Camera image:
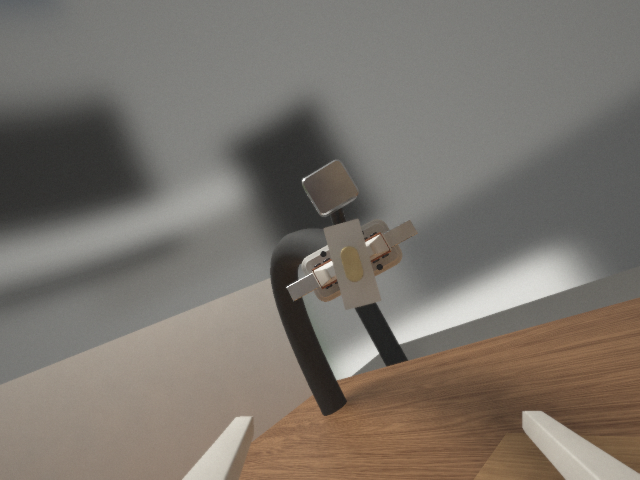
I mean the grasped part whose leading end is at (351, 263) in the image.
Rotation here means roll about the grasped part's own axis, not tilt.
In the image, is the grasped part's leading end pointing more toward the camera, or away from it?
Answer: Toward

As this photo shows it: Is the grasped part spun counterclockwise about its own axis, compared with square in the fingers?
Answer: No

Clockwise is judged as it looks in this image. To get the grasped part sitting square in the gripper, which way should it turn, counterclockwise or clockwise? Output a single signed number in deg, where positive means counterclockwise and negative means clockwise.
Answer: 14

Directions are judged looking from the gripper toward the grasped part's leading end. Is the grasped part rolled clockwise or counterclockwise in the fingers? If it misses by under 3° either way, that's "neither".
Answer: Counterclockwise

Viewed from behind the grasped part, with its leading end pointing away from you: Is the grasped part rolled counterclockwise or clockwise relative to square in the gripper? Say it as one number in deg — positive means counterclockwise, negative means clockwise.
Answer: 14
